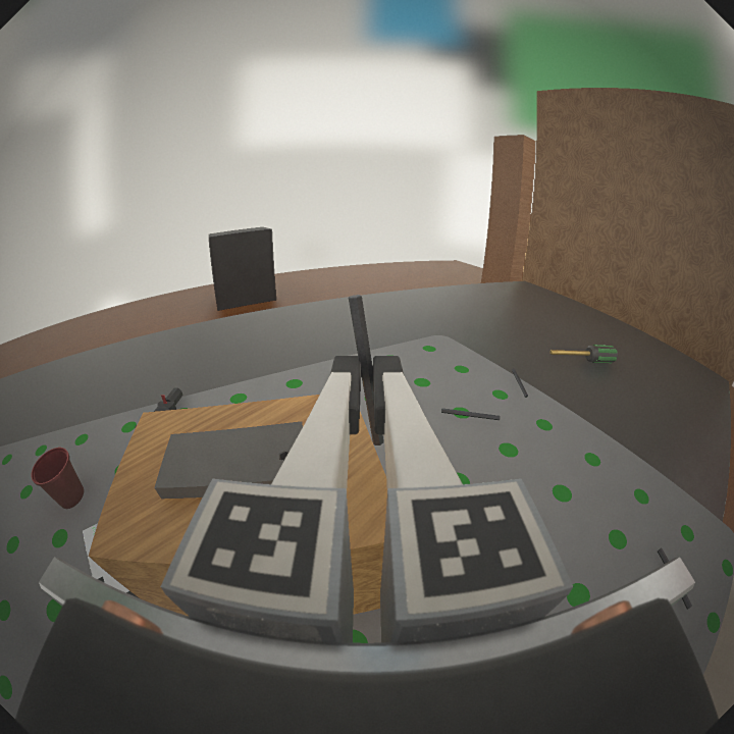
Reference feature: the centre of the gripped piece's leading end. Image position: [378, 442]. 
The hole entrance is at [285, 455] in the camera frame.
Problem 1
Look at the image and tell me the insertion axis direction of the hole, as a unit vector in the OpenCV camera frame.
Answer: [-0.02, 0.87, 0.50]

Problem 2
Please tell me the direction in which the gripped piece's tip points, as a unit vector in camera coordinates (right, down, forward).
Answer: [0.14, 0.90, 0.41]

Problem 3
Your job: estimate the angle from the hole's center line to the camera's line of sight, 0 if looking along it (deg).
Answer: 45

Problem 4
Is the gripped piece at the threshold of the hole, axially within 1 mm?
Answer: Yes

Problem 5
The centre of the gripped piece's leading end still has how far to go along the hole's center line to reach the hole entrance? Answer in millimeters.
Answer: 0.9 mm

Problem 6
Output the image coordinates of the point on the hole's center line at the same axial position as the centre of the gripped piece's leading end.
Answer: [285, 453]

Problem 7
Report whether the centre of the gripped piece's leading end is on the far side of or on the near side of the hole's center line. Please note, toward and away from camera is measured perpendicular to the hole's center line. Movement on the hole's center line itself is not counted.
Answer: Far side

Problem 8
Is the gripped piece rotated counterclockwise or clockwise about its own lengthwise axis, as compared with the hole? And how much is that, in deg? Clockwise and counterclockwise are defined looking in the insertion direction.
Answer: Hard to tell from this view: somewhere between 22 degrees clockwise and 7 degrees counterclockwise. A closer look or another angle would help.

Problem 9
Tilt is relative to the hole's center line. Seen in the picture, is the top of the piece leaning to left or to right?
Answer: left

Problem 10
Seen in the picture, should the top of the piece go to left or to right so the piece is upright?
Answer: right

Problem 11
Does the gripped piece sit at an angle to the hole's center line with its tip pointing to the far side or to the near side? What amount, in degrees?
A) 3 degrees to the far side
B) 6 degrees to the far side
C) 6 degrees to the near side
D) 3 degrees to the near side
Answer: C
